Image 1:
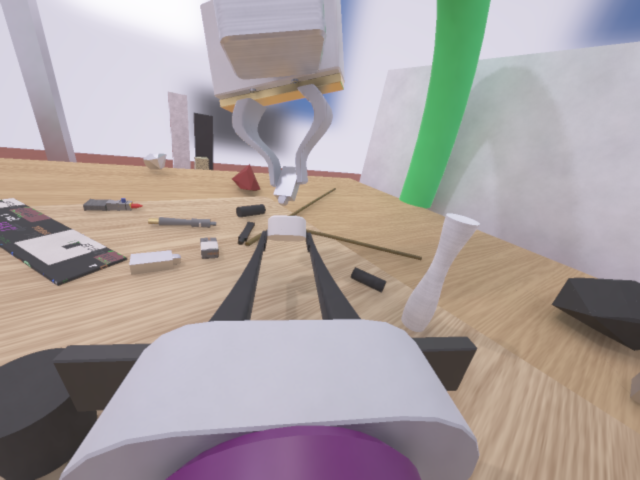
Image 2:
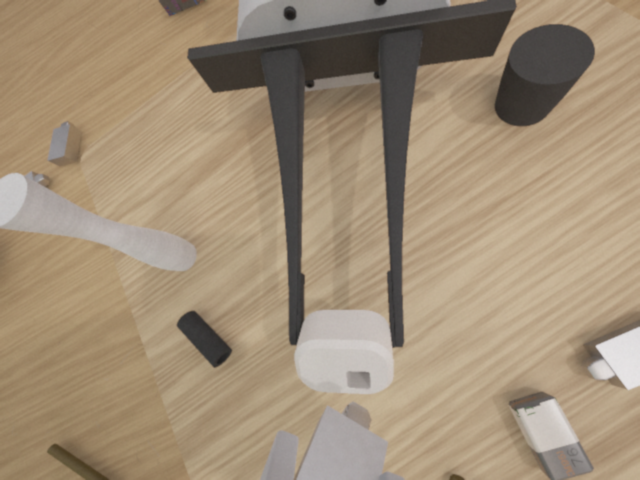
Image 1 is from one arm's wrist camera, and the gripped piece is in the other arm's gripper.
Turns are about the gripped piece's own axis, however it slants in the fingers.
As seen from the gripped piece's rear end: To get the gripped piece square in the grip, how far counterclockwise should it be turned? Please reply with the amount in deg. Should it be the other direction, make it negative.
0
